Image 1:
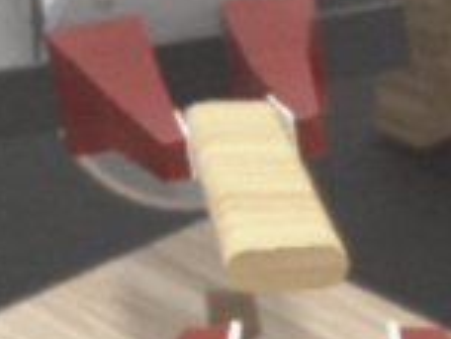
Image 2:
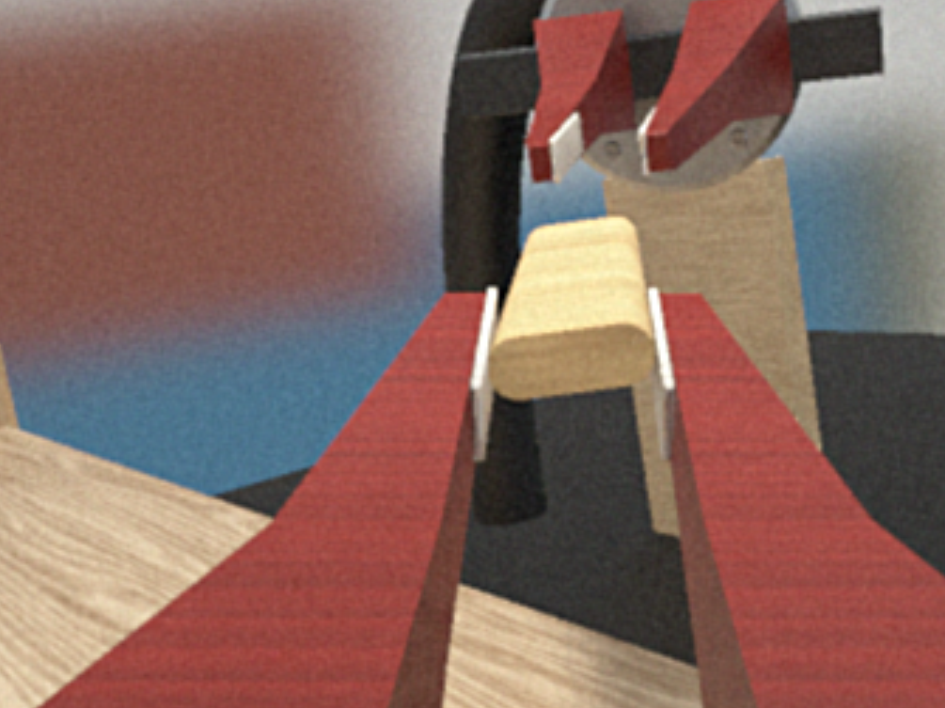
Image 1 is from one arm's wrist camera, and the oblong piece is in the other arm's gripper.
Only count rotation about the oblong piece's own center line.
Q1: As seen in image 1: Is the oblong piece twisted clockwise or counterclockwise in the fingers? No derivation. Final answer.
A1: clockwise
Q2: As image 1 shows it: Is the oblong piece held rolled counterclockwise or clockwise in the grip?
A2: clockwise
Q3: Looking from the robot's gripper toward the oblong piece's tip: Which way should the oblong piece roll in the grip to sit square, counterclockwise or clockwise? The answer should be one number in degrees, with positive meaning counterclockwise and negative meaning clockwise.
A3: -8
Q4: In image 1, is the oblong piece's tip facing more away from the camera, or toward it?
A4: toward
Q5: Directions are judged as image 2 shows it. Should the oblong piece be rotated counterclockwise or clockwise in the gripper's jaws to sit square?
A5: clockwise
